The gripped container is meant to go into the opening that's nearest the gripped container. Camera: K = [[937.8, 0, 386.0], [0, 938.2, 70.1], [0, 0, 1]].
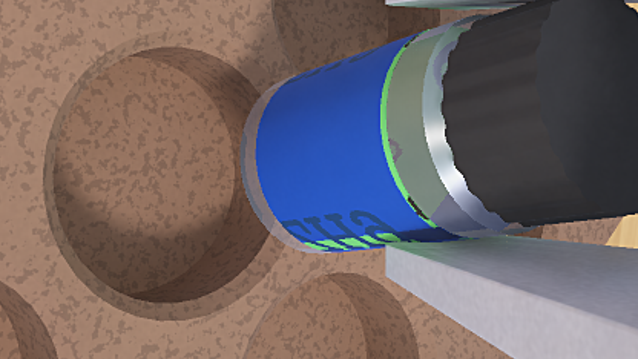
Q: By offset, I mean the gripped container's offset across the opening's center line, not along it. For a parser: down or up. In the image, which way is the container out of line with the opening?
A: up

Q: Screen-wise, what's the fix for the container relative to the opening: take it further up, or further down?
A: Take it further down on the screen.

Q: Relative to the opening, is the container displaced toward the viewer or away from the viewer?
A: Away from the viewer

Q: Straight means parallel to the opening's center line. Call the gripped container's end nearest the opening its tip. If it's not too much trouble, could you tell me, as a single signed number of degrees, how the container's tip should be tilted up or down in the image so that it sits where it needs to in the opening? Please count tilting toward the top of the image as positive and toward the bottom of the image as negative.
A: +7°

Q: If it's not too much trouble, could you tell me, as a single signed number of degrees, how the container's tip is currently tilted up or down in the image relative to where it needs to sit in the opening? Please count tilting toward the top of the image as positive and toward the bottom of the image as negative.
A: -7°

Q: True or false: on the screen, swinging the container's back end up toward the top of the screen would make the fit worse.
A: True
